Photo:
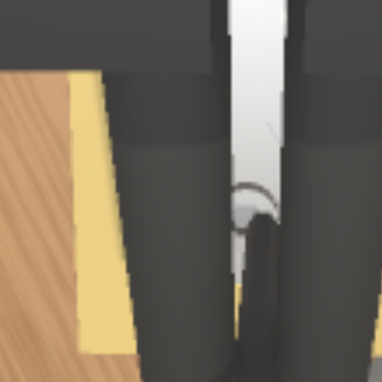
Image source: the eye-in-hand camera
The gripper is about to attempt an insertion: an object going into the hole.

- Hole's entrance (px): (246, 220)
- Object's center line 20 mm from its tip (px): (259, 278)
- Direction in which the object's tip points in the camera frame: [0.02, -0.40, 0.92]
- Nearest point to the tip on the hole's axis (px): (246, 227)
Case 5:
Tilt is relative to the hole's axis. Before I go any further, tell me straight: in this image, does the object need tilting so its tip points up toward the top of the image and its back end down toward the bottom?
No
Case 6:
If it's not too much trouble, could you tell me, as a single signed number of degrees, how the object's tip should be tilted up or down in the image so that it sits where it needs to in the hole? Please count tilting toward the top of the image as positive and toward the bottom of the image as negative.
-4°
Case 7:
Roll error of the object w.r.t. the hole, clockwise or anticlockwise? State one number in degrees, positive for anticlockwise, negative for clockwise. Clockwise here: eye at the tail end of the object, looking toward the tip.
0
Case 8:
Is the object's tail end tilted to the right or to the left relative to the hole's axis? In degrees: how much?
1 deg left
